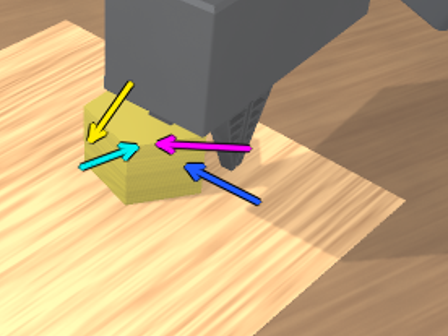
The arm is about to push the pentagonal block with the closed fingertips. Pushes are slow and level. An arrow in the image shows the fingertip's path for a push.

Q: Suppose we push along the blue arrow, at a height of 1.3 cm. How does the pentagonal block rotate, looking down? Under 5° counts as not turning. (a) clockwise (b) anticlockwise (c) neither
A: c
